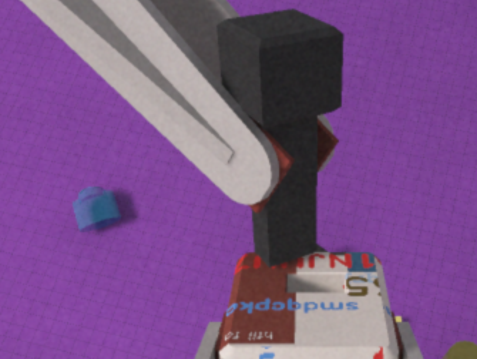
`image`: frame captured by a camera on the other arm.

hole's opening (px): (316, 281)
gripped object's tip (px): (285, 251)
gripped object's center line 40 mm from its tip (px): (278, 29)
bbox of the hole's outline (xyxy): [286, 272, 347, 291]
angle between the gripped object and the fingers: 59°
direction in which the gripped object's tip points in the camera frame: [0.00, 0.80, 0.60]
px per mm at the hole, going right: 5.6
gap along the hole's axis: 1.2 mm
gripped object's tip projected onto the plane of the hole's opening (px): (285, 257)
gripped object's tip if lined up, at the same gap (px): (316, 276)
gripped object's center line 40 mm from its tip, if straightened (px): (280, 24)
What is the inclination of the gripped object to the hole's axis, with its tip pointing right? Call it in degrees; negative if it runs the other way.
0
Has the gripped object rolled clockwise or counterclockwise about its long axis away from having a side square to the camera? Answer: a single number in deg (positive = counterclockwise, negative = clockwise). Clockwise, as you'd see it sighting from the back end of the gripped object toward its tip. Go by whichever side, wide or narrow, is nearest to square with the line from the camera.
28
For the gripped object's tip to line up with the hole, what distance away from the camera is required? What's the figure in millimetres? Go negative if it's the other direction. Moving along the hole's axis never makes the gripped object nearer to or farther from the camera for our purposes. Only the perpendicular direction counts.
-9.0
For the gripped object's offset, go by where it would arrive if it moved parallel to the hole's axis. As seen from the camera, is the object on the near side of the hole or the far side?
far
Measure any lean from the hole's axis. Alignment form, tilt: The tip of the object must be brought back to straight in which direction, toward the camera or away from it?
The tip must be brought back 5° toward the camera.
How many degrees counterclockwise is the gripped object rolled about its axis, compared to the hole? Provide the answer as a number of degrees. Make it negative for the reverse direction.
31
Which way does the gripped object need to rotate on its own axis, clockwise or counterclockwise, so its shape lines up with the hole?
clockwise
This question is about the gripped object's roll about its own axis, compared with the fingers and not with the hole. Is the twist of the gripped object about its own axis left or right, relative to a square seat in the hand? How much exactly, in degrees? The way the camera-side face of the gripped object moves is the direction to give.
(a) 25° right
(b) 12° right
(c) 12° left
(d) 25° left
d
